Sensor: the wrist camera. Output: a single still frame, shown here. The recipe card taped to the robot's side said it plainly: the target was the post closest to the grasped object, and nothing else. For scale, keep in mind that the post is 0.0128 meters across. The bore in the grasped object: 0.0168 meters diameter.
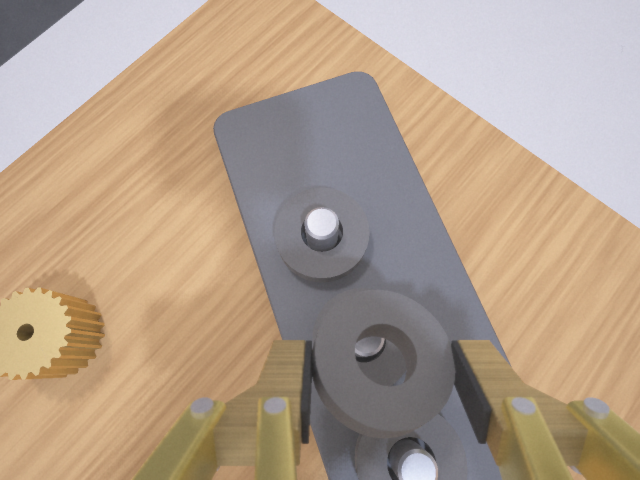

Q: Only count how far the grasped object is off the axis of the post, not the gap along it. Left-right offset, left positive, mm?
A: -0.6 mm
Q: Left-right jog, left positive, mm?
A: 0.6 mm
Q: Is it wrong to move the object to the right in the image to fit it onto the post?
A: Yes
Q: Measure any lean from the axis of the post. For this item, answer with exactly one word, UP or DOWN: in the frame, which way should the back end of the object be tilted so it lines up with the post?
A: DOWN
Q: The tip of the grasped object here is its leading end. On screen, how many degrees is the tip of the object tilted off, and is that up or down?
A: 18°, down
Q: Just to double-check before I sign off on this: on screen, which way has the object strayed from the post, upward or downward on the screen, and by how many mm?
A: Downward, 9.3 mm
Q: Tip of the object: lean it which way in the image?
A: Right
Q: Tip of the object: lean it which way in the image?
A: Right
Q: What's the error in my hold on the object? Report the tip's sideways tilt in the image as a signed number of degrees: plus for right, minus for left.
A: -9°
